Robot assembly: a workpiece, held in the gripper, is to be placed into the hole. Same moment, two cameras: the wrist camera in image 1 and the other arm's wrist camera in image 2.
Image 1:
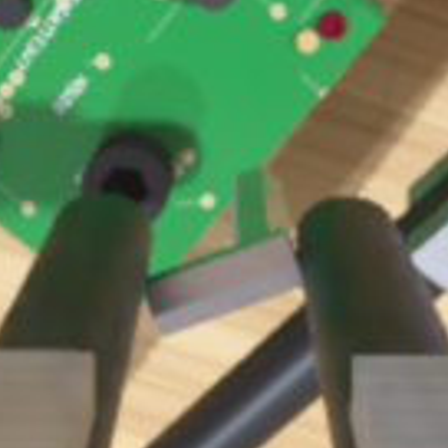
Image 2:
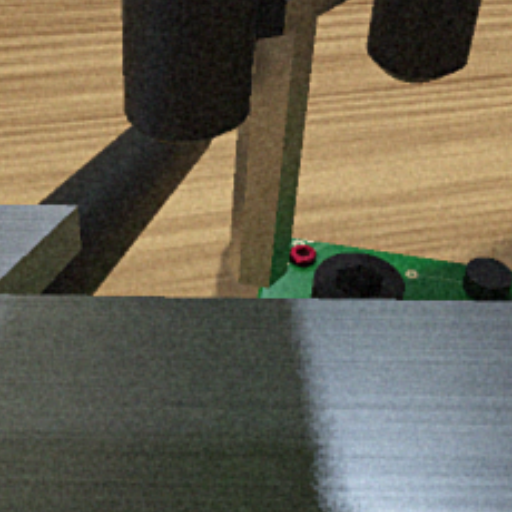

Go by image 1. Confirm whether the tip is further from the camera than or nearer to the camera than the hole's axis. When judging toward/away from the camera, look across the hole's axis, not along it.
Nearer
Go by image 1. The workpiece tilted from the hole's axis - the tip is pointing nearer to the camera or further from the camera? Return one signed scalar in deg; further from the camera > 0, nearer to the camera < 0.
+3.8
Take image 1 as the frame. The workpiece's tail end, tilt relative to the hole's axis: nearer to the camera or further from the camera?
Nearer
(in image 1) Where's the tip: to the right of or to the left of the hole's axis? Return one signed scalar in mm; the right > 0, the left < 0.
+17.5
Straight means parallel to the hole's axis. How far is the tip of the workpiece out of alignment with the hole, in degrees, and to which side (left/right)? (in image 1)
1.8 degrees, left
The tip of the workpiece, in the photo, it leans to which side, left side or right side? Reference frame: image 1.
left
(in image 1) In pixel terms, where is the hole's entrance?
[124, 189]
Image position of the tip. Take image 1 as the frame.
[256, 190]
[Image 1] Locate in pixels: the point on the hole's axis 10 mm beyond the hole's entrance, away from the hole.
[115, 210]
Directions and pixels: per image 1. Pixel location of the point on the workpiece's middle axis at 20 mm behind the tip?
[260, 228]
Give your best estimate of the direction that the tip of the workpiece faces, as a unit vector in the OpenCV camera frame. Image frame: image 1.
[0.02, -0.24, 0.97]
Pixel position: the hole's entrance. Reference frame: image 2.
[359, 281]
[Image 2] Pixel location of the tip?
[257, 270]
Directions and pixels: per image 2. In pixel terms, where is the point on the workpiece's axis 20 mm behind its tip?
[270, 131]
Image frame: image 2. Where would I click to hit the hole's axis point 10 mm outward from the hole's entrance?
[369, 224]
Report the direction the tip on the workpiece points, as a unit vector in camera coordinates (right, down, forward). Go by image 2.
[-0.15, 0.82, 0.55]
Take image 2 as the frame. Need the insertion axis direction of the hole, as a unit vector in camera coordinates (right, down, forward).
[-0.15, 0.86, 0.49]
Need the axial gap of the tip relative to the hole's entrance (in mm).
12.1
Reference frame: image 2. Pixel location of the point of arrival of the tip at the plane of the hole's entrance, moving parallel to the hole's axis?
[249, 346]
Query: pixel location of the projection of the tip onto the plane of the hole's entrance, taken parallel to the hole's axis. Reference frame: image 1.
[259, 166]
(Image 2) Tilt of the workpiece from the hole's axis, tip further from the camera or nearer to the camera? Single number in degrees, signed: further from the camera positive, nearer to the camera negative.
+4.2
